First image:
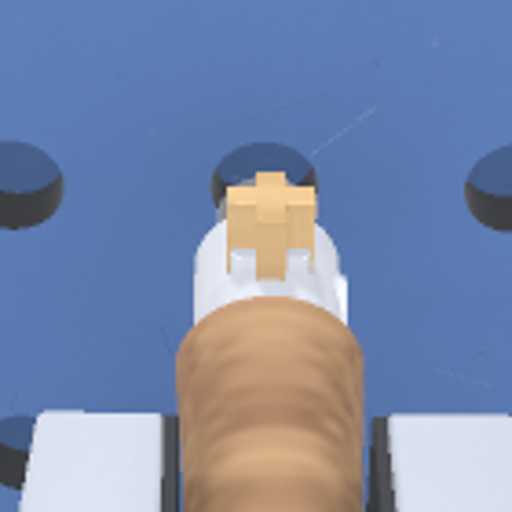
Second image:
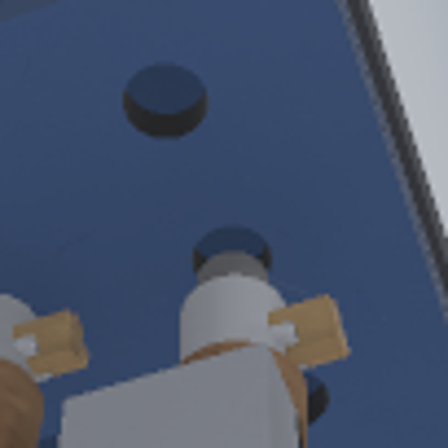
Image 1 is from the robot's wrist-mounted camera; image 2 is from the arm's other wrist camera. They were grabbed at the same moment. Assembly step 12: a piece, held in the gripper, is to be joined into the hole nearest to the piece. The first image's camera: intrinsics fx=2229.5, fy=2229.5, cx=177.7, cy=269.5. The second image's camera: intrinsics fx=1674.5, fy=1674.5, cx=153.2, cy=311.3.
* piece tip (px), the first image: [265, 214]
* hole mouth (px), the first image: [264, 187]
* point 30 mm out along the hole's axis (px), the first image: [272, 421]
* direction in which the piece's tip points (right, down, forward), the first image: [0.02, -0.58, 0.81]
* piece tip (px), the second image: [232, 280]
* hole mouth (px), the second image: [232, 259]
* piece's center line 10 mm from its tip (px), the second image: [234, 334]
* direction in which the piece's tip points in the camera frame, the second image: [0.02, -0.58, 0.82]
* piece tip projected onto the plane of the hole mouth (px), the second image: [232, 259]
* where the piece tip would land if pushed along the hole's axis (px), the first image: [264, 187]

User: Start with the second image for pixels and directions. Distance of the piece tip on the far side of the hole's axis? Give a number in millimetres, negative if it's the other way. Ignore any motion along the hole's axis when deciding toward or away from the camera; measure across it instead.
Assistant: 0

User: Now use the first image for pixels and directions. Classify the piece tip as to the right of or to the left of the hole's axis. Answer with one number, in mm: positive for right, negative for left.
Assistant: 0
